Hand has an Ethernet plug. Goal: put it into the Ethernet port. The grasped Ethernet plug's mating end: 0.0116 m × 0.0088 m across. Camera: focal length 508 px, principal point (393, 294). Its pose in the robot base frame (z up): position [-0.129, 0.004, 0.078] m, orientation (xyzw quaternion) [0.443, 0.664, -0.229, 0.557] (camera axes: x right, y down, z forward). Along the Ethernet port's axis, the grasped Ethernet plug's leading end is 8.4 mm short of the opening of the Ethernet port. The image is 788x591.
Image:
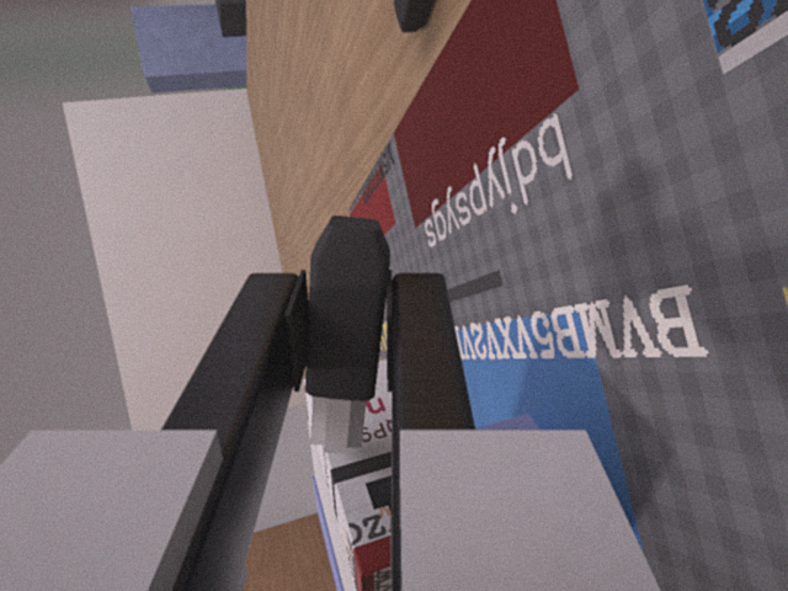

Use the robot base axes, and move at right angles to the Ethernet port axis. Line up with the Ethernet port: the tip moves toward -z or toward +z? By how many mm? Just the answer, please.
10.0 mm -z

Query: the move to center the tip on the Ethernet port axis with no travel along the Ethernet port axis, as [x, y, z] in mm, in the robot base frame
[1.1, 11.7, -10.0]

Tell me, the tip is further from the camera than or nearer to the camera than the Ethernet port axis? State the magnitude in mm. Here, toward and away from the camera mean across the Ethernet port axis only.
8.6 mm further

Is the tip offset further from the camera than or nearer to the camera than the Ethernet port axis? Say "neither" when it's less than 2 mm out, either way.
Further

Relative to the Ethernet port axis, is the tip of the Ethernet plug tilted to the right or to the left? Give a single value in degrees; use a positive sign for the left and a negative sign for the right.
6

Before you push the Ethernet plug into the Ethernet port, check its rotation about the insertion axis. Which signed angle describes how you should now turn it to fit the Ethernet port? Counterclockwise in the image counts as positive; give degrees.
+20°

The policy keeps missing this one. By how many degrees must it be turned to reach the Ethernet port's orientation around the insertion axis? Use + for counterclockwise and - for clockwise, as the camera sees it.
20°

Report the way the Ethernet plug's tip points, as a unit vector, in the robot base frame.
[0.98, 0.08, 0.16]

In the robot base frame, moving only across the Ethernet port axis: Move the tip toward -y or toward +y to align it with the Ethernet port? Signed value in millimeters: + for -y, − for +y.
-11.7

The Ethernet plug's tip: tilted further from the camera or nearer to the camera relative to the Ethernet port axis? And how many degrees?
12 degrees nearer
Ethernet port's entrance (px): (394, 488)
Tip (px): (337, 437)
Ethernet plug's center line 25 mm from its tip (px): (344, 344)
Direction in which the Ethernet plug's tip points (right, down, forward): [-0.11, 0.90, 0.42]
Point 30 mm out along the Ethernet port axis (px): (397, 402)
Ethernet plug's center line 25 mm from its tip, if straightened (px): (331, 360)
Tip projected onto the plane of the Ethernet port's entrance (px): (339, 458)
